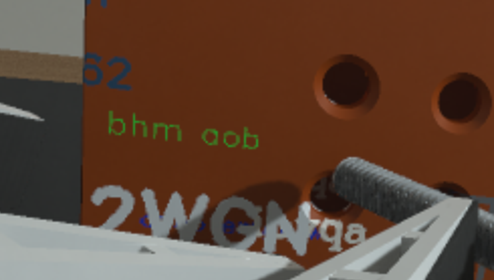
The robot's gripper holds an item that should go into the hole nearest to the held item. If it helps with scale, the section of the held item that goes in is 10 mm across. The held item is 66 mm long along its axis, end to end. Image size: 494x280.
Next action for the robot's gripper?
Swing the item's back end 25.9° left and 10.2° closer to the camera, pivoting on its tip. Shift the item 5.1 mm left and 7.0 mm farther from the camera. Then guide it straight in.
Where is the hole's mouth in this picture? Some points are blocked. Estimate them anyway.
[333, 199]
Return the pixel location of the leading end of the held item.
[349, 177]
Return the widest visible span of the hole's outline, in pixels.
47
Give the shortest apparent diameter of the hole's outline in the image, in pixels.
43
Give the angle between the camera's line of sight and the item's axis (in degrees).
37.9
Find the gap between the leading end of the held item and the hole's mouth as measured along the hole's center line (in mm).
9.5
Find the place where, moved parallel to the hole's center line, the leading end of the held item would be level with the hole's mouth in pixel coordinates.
[345, 165]
